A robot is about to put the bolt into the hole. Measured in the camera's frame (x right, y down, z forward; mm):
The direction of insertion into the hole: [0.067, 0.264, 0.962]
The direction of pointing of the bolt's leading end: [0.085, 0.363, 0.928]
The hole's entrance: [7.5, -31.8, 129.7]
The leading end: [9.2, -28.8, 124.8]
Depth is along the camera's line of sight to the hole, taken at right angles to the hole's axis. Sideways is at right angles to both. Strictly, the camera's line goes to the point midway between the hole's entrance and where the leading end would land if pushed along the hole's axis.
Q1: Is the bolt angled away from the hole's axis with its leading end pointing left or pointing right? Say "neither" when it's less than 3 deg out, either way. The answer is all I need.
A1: neither
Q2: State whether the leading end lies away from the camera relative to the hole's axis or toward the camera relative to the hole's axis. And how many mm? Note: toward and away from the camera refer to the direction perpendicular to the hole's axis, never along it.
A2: toward, 4.2 mm
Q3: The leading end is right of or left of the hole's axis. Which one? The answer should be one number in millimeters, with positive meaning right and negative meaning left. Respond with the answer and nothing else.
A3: 2.0
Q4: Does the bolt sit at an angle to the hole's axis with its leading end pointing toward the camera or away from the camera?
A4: toward
